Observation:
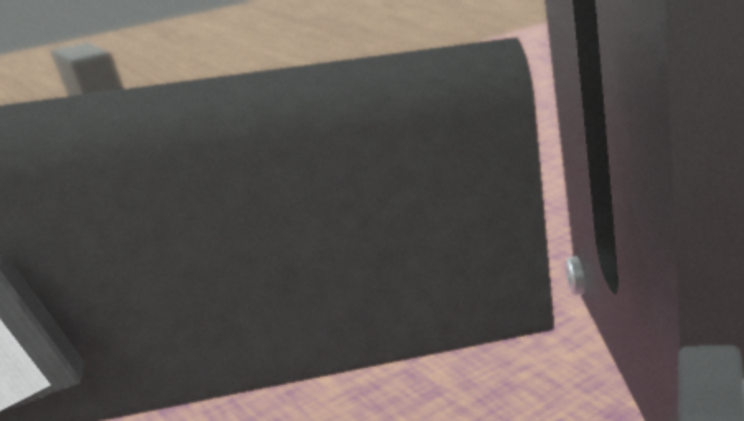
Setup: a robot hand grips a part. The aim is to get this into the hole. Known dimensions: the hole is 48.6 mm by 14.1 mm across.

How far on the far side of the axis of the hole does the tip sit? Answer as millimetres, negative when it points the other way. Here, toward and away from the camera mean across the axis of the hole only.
+2.7

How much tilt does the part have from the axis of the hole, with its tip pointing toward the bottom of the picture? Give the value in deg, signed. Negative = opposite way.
0.0

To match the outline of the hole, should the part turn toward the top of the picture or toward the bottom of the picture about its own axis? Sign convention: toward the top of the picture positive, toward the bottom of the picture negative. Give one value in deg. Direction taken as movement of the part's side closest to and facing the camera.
+12.0
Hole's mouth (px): (595, 137)
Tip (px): (536, 198)
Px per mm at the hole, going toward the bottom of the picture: 7.2
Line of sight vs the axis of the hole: 78.2 degrees
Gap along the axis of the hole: 9.6 mm
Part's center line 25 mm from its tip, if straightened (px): (361, 227)
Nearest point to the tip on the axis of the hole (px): (529, 148)
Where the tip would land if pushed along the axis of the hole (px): (600, 187)
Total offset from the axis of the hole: 7.5 mm
